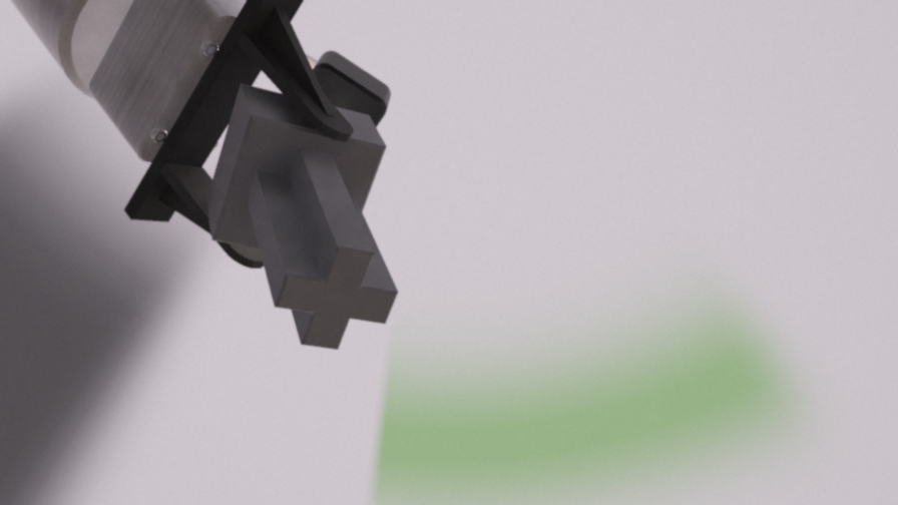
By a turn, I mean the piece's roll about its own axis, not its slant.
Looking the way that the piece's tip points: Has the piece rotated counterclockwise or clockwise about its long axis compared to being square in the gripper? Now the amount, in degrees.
Clockwise, 13°
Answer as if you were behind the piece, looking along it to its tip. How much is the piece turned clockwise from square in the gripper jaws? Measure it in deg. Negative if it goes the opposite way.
13
